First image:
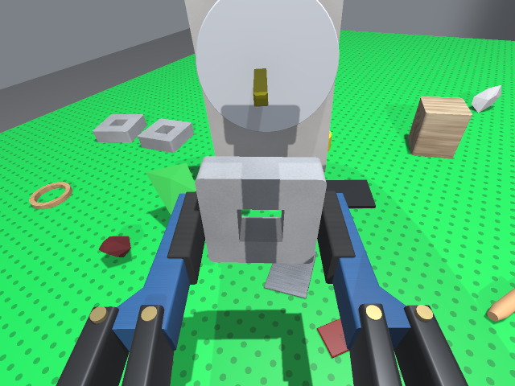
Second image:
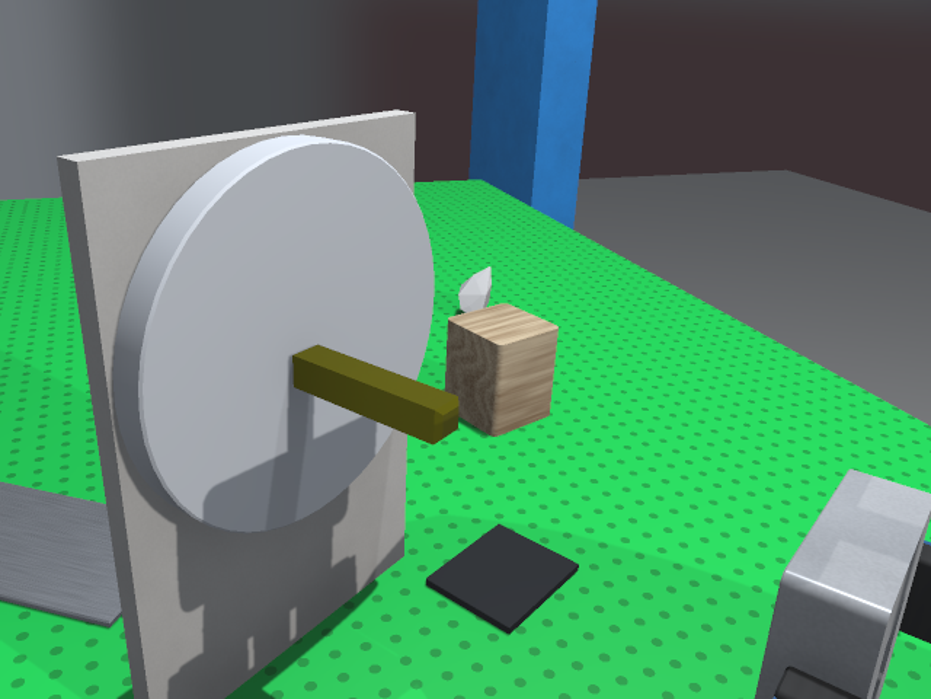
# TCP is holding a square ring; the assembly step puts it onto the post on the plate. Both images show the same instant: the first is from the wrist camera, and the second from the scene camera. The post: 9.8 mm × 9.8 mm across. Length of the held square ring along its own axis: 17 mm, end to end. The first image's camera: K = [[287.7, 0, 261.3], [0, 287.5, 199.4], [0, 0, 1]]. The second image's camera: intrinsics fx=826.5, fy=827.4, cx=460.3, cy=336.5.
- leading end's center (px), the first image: (261, 202)
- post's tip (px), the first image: (260, 100)
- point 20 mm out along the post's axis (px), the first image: (260, 113)
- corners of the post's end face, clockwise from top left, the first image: (255, 95), (265, 95), (266, 104), (256, 105)
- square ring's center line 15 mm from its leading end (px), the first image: (260, 224)
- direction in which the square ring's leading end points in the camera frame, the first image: [0.02, -0.64, 0.77]
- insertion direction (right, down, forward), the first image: [0.00, -0.66, 0.75]
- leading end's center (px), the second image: (795, 622)
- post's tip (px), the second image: (450, 422)
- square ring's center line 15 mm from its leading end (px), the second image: (875, 656)
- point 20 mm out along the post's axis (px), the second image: (519, 449)
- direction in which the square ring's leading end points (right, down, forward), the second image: [-0.80, -0.24, 0.54]
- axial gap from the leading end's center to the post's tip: 87.0 mm
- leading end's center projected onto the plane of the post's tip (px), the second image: (446, 472)
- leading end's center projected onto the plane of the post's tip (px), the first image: (261, 119)
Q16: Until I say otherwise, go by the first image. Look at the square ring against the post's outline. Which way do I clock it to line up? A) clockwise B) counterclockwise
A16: B
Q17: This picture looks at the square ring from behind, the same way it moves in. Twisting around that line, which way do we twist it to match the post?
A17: Counterclockwise.
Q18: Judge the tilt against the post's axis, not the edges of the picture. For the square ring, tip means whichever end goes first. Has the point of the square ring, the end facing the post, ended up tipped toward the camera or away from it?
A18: Away from it
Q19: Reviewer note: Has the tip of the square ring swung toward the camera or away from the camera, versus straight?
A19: The tip has swung 2° away from the camera.
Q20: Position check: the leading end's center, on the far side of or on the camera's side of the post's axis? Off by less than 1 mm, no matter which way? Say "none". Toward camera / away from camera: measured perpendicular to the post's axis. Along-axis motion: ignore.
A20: far side
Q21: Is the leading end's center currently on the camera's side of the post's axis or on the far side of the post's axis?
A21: far side
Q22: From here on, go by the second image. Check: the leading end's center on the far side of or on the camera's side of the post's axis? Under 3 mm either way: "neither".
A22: far side
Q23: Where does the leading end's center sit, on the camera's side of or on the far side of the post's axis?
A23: far side
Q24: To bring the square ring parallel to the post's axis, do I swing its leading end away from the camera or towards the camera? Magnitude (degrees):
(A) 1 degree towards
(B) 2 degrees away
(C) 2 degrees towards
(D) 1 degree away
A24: C
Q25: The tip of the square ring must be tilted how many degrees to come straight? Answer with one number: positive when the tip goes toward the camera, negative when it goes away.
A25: +2°
